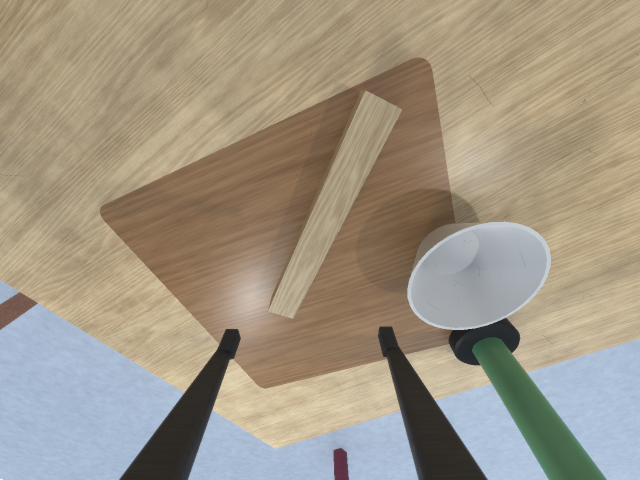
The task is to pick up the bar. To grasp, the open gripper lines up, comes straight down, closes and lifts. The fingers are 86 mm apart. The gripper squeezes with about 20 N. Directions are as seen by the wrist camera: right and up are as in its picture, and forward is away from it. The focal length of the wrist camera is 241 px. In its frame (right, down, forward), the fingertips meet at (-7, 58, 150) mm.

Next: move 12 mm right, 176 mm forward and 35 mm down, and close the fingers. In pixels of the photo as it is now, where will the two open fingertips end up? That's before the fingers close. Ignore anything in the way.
(291, 308) and (355, 307)

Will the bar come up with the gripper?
No
